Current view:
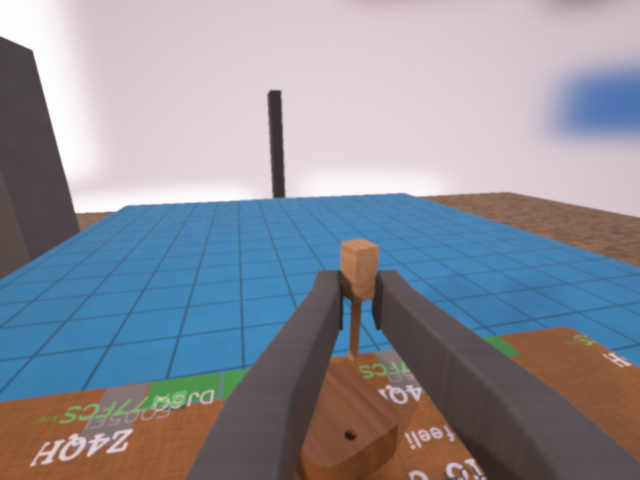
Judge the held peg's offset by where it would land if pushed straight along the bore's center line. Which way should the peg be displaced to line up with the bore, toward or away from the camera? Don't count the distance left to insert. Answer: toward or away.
toward
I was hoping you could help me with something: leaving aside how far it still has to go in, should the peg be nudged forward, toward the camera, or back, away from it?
forward
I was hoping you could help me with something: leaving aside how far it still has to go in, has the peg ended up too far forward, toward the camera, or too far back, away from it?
back
